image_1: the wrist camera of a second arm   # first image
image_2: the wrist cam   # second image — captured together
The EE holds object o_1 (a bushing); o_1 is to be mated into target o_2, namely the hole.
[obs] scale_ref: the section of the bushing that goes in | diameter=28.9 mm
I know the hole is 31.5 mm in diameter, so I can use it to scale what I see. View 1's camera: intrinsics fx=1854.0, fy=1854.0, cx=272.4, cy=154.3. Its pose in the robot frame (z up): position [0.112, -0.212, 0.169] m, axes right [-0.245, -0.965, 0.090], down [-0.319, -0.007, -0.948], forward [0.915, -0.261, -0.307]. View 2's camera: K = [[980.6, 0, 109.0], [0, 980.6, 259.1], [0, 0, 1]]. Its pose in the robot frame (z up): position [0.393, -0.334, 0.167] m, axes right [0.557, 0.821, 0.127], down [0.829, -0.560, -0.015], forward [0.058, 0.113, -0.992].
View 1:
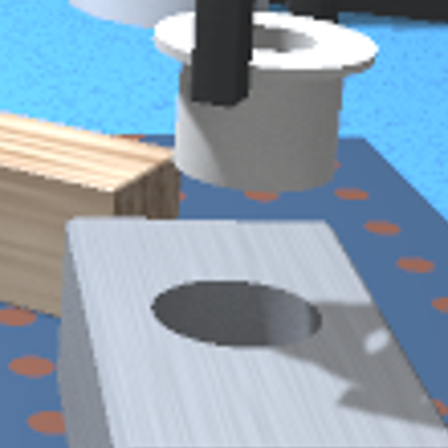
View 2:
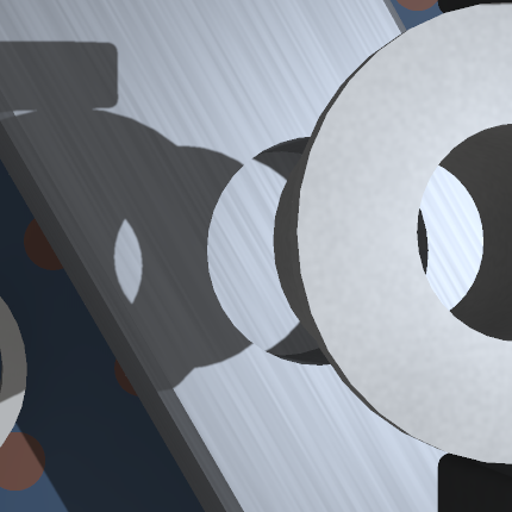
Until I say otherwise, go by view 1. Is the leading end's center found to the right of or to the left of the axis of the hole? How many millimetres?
0.6 mm right
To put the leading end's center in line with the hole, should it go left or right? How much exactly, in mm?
0.6 mm left
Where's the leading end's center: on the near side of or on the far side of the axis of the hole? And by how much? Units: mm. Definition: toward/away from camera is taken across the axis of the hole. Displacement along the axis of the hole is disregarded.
0.6 mm to the near side
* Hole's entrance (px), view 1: (237, 312)
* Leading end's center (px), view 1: (254, 165)
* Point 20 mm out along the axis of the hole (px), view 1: (246, 210)
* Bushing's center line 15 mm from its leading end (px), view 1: (261, 84)
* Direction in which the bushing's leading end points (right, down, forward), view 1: [-0.09, 0.95, 0.30]
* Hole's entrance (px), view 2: (319, 250)
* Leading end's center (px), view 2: (402, 240)
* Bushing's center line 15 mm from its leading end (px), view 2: (471, 236)
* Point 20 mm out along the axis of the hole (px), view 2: (377, 246)
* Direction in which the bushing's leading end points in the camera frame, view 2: [-0.13, 0.01, 0.99]
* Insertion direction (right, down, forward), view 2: [-0.13, 0.02, 0.99]
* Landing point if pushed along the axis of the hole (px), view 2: (313, 248)
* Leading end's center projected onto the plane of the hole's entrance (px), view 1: (240, 314)
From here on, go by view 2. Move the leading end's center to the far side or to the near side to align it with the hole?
Far side
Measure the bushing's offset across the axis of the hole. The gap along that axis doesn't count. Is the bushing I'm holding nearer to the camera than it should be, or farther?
It's nearer than it should be.
